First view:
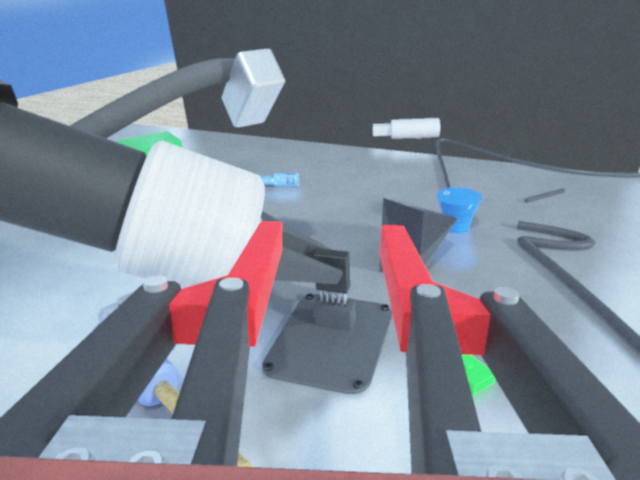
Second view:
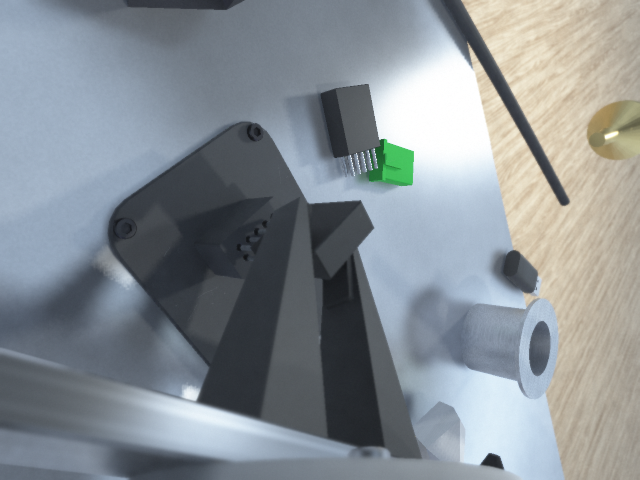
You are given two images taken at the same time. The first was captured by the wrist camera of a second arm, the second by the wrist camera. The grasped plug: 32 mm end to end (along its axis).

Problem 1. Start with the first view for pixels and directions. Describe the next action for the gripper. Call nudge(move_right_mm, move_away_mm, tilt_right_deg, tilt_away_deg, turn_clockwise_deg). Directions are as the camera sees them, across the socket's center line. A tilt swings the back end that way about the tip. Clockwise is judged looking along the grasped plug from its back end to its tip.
nudge(0.2, -0.1, 0, 0, 0)
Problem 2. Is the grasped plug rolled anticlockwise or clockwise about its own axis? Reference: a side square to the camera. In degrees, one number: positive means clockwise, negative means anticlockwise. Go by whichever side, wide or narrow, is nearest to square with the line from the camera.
19
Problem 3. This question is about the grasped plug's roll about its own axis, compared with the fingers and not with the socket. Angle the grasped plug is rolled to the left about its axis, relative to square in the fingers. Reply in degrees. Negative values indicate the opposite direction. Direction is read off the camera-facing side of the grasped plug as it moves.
25
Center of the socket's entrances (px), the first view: [334, 302]
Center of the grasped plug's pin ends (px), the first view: [333, 299]
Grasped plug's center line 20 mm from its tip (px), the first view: [332, 271]
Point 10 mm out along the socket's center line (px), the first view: [333, 288]
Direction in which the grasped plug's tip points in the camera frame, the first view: [0.06, 0.88, 0.48]
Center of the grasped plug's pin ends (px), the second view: [263, 236]
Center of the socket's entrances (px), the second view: [260, 236]
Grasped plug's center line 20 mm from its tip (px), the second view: [311, 237]
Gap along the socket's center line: 1.8 mm
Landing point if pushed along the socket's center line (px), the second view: [259, 236]
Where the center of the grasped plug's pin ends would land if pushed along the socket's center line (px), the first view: [333, 302]
